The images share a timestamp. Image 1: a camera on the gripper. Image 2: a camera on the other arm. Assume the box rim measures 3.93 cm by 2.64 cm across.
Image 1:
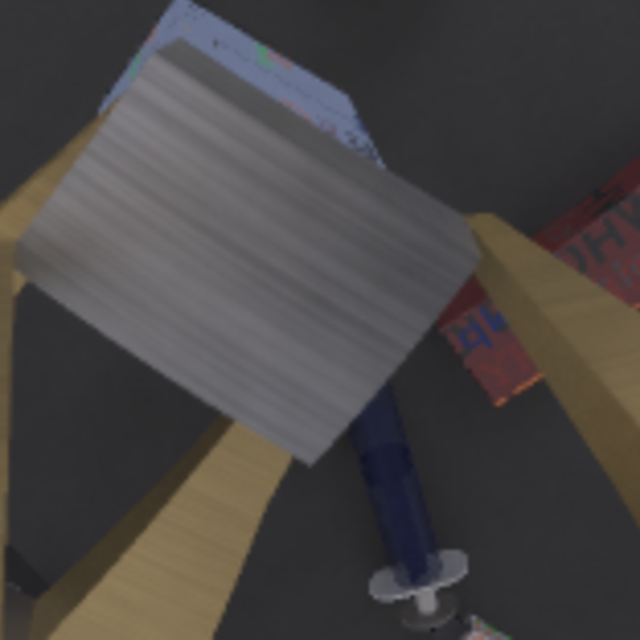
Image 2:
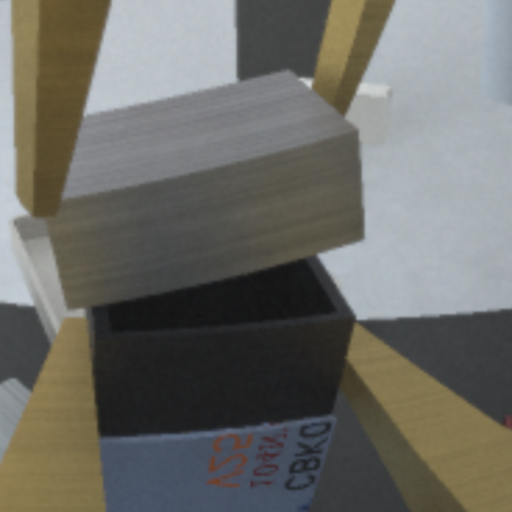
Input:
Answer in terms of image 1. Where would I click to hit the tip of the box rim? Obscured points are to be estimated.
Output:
[237, 244]
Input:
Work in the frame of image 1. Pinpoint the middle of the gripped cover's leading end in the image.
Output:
[253, 227]
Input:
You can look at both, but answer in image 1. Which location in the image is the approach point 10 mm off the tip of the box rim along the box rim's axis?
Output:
[240, 274]
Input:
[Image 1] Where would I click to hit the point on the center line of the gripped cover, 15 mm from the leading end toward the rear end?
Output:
[239, 261]
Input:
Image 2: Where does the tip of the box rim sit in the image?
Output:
[213, 283]
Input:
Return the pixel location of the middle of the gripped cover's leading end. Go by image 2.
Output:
[200, 230]
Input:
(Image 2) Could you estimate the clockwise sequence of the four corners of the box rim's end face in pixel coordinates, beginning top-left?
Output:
[86, 246], [303, 234], [356, 316], [94, 339]
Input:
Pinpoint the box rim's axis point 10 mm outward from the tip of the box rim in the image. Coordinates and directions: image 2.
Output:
[218, 230]
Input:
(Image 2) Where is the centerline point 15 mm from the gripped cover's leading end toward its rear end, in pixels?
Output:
[187, 149]
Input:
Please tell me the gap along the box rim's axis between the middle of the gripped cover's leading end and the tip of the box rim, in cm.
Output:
0.71 cm
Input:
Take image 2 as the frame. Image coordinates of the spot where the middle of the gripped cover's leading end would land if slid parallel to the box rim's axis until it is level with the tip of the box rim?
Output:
[197, 266]
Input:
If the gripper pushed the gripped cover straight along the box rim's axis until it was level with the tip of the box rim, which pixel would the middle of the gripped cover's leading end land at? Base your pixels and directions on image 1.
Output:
[250, 208]
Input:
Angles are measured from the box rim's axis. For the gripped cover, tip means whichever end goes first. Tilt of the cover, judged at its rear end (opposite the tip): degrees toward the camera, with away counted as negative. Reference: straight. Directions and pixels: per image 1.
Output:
8.3°
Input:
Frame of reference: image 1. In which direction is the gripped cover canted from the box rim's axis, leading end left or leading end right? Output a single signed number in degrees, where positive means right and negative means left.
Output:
+7.9
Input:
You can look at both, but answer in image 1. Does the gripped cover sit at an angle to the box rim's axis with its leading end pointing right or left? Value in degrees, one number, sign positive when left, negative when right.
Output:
-7.9
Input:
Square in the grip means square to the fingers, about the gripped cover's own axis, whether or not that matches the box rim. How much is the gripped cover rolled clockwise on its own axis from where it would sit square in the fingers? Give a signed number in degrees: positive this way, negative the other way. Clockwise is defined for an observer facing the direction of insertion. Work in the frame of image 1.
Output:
+33.4
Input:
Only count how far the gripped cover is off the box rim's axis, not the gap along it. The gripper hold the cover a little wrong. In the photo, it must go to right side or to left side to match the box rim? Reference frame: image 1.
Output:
Left side
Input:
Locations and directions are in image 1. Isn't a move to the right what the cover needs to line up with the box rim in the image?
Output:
No
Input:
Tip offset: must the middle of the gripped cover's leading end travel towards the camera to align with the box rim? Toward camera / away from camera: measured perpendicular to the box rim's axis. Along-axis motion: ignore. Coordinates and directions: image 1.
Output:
no
